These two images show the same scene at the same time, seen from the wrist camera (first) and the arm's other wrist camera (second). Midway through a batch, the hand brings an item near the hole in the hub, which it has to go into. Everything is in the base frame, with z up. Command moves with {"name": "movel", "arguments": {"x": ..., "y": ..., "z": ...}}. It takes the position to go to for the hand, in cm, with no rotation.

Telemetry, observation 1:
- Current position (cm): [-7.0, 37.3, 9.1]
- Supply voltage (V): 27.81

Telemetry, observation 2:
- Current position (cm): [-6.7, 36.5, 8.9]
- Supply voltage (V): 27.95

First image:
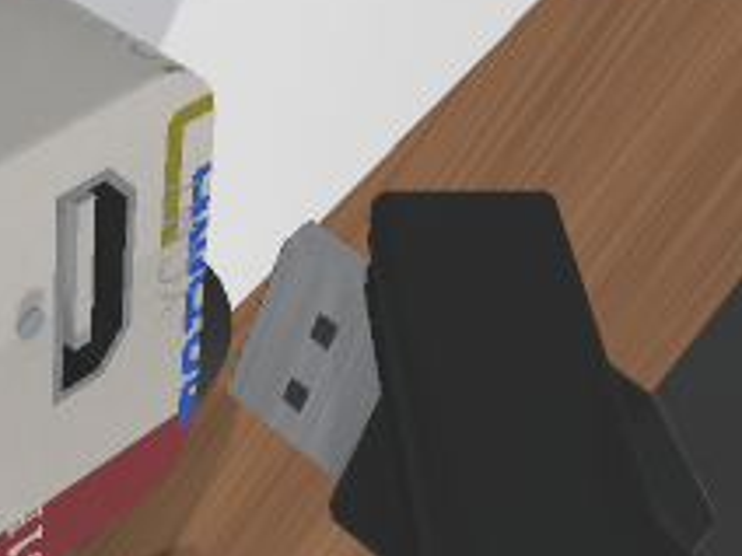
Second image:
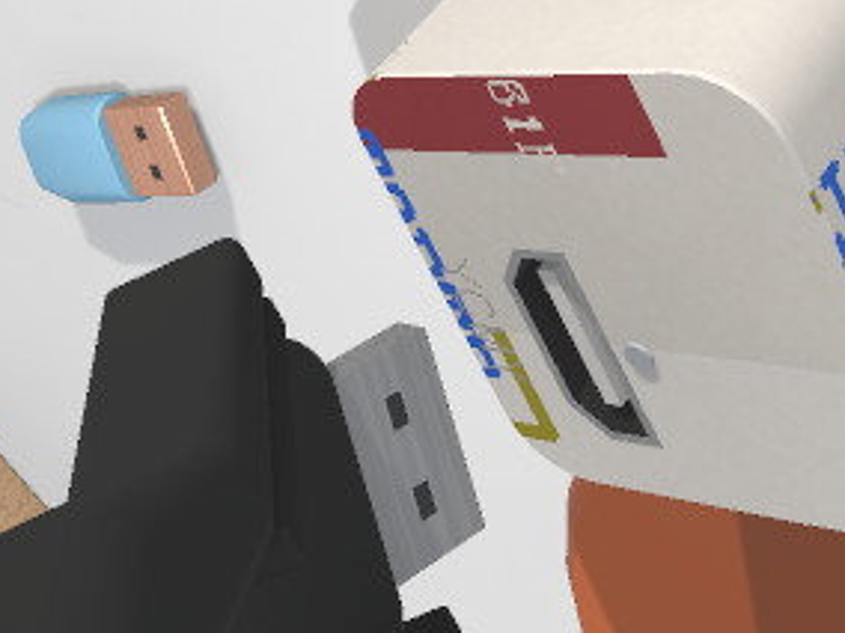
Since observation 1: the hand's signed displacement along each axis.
[0.3, -0.8, -0.2]

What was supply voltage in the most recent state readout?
27.95 V

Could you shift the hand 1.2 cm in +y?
{"name": "movel", "arguments": {"x": -6.7, "y": 37.7, "z": 8.9}}
